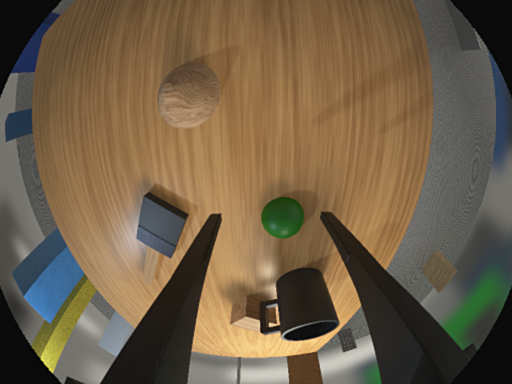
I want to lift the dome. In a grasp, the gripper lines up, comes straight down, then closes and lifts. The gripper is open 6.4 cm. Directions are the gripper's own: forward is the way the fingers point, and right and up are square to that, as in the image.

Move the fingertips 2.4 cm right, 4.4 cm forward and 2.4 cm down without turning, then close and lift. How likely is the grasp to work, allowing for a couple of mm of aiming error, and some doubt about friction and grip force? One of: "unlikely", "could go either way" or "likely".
unlikely

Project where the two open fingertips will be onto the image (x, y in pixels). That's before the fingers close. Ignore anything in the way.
[259, 214] and [324, 212]

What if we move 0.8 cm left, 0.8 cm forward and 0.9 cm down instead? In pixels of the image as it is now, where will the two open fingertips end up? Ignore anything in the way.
[214, 221] and [304, 220]

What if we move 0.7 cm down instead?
[222, 225] and [318, 223]
